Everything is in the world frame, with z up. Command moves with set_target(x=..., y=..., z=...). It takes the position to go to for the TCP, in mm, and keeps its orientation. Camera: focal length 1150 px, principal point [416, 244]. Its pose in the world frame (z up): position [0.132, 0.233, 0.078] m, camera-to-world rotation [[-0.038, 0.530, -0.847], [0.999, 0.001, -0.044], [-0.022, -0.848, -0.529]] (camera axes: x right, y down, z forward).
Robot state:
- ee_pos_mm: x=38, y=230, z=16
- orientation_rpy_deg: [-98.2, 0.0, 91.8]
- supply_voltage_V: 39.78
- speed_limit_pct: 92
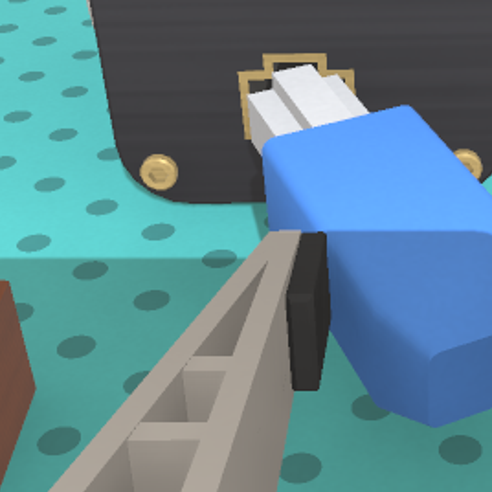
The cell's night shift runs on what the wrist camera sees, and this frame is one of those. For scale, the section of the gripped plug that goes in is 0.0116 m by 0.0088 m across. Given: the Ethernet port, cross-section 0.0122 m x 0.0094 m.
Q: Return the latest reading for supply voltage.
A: 39.78 V

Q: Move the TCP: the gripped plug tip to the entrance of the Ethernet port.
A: set_target(x=34, y=230, z=14)
